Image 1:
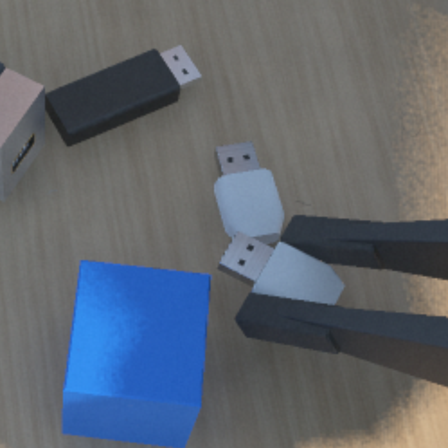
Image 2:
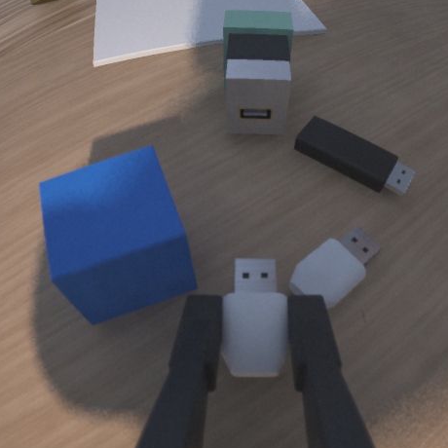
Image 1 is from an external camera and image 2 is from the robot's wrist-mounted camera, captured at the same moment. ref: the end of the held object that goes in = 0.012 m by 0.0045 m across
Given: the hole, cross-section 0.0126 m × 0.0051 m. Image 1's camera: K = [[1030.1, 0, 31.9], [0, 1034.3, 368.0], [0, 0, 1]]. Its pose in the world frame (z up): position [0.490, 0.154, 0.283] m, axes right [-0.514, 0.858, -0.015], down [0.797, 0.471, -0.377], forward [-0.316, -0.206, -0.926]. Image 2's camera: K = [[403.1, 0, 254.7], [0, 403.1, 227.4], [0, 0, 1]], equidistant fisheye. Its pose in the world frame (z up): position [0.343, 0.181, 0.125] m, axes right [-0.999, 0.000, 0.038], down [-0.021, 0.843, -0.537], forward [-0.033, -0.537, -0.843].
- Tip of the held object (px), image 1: (227, 249)
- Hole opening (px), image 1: (23, 153)
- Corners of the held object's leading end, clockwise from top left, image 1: (237, 230), (235, 237), (216, 269), (218, 262)
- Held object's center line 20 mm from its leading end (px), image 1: (289, 281)
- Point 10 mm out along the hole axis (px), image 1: (51, 167)
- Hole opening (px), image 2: (255, 113)
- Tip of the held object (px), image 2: (255, 261)
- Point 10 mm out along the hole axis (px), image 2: (255, 130)
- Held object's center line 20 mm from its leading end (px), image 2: (255, 325)
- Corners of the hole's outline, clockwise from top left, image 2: (240, 108), (271, 109), (270, 118), (239, 118)
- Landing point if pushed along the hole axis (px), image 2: (255, 107)
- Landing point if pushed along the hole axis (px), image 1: (22, 147)
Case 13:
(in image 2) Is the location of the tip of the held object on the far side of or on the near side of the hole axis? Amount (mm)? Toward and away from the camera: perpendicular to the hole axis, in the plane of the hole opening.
3.7 mm to the near side
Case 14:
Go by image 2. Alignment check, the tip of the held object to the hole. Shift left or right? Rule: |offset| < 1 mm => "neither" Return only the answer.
neither
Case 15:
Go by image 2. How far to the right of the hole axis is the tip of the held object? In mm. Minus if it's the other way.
-0.2
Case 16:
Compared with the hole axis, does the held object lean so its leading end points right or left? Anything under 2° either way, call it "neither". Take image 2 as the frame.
neither
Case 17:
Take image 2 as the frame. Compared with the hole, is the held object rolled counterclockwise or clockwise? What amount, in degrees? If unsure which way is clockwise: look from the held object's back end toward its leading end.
2.2° counterclockwise
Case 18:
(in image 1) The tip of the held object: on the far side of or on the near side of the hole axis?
Near side
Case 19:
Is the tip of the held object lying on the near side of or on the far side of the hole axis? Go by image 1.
Near side
